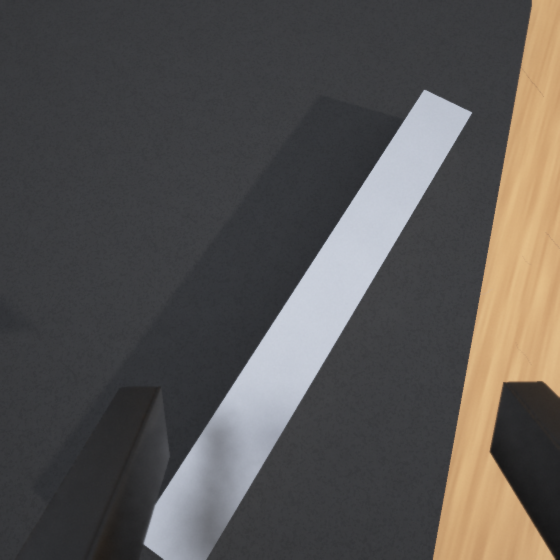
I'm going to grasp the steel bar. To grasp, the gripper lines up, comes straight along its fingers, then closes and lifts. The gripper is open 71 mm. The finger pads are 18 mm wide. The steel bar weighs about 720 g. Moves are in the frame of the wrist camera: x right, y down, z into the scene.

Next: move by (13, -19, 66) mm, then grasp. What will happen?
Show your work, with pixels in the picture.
Open fingertips: (248, 313) and (445, 310)
Their height above the table: 20 mm
Way in: clear.
The fingers overlap it by 9 mm from their tips.
They meet a corner or a slope.
That's too steep for friction to hold.
Answer: It slips out of the fingers as they lift.

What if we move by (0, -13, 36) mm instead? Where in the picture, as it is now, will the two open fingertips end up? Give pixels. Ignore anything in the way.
(196, 340) and (437, 337)

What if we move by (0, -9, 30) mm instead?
(192, 355) and (445, 352)

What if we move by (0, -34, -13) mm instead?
(149, 261) and (531, 256)

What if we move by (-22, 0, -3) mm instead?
(57, 427) and (398, 422)

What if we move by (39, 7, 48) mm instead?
(326, 396) and (547, 393)
